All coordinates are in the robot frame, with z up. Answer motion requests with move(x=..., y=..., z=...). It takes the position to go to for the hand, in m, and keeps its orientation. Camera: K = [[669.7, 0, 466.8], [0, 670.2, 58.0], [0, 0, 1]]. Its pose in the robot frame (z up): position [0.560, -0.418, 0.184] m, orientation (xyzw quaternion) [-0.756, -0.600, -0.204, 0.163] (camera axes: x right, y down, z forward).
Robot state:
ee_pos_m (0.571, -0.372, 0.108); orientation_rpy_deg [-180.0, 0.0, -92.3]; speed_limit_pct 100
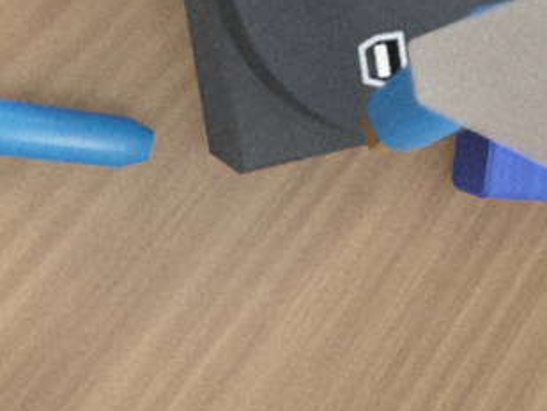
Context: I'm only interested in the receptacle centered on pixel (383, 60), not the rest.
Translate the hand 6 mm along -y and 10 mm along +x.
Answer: move(x=0.581, y=-0.378, z=0.108)
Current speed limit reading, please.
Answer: 100%
